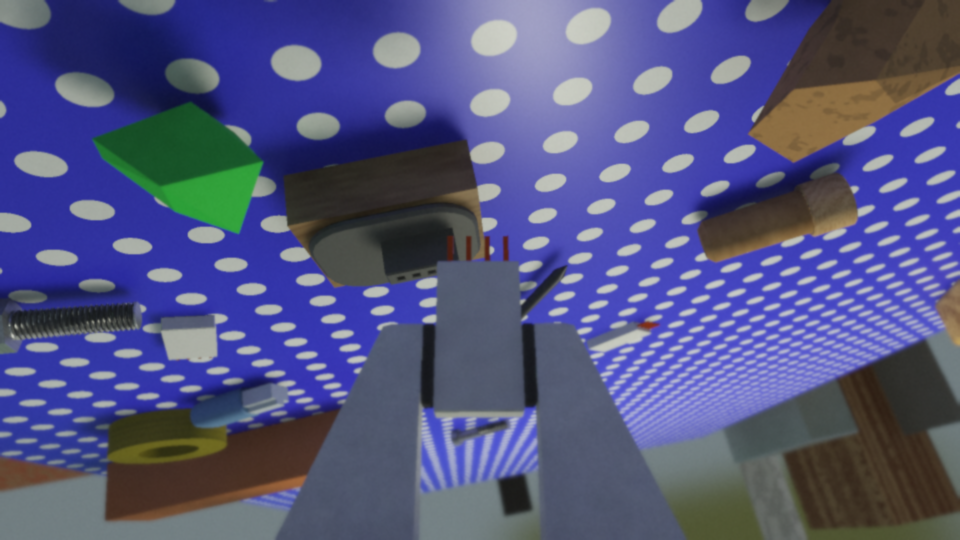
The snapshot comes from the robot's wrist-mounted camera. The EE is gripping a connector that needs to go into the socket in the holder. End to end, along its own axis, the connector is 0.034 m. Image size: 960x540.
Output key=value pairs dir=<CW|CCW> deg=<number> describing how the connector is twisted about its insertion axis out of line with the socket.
dir=CW deg=3.9
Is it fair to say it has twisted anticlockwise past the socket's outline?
No
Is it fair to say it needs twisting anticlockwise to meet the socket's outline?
Yes
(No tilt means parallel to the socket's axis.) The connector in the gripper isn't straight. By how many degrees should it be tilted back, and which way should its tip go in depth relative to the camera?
3.0°, tip toward the camera
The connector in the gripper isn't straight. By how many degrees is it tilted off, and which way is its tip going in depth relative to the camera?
3.0°, tip away from the camera
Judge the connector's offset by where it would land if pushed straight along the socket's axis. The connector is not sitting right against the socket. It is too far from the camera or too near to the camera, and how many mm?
Too near to the camera, by 20 mm.
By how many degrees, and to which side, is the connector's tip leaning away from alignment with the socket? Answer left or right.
10.3 degrees, right
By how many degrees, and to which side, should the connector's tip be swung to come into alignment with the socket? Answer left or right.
10.3 degrees, left
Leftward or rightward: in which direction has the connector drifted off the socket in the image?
Rightward
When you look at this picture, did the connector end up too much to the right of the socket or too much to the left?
right
